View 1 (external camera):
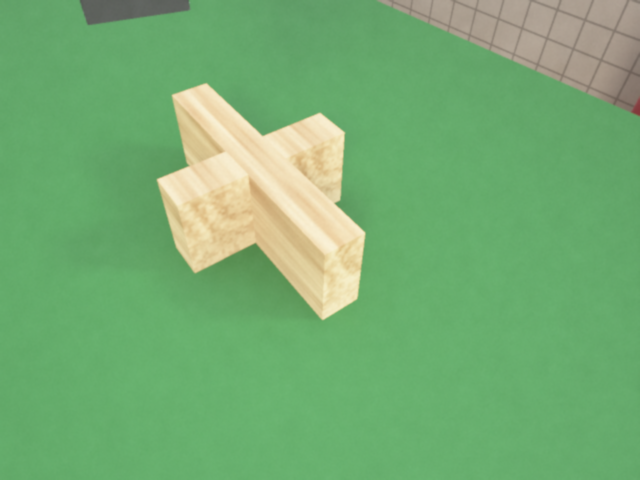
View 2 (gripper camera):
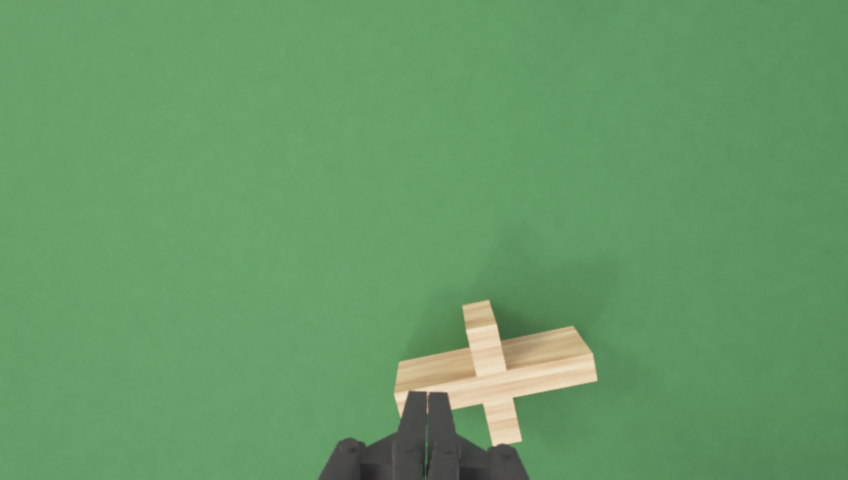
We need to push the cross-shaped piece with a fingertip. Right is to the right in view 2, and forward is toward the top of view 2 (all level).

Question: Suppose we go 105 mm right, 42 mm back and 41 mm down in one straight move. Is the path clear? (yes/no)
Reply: yes
